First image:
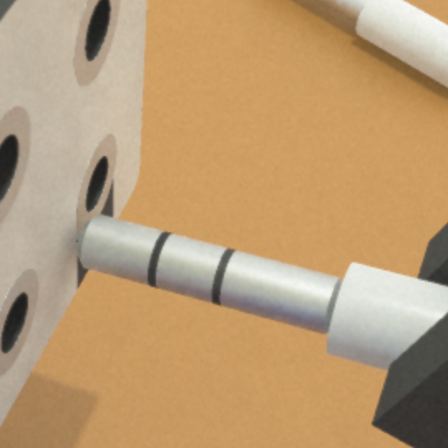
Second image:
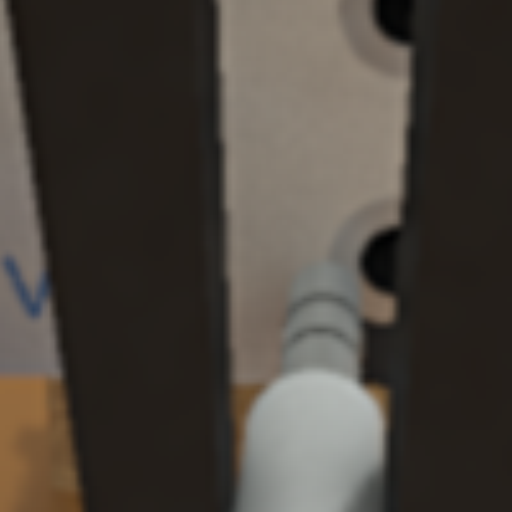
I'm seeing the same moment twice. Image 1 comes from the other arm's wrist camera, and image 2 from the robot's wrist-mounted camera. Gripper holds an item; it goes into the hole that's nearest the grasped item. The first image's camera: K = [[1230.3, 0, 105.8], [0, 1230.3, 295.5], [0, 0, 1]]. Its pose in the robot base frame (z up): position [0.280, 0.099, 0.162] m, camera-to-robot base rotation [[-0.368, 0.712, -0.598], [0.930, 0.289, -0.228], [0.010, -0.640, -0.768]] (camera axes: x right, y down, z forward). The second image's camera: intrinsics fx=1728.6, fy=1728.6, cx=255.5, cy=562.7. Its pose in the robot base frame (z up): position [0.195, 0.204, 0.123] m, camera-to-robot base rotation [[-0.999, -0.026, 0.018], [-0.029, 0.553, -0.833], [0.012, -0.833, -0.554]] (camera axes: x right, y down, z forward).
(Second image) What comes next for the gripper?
Swing the item's tail end 4° to the far side, pivoting on its tip. Shift the item 6.4 mm right and 2.3 mm to the near side. Then guide it straight in.
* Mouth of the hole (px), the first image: x=96, y=184
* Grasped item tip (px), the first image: x=84, y=239
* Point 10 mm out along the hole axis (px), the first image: x=177, y=208
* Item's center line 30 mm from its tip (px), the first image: x=340, y=308
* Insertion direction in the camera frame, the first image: [-0.92, -0.30, 0.24]
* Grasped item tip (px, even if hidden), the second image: x=325, y=292
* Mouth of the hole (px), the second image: x=397, y=261
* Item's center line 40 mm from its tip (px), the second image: x=310, y=497
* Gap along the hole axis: 1.2 mm
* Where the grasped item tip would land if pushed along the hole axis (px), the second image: x=325, y=287
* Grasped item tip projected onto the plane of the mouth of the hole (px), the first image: x=75, y=236
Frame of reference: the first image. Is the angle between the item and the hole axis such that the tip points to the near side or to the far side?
Far side
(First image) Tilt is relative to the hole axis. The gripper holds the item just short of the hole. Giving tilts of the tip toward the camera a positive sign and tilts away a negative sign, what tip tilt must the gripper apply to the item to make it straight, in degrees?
+4°
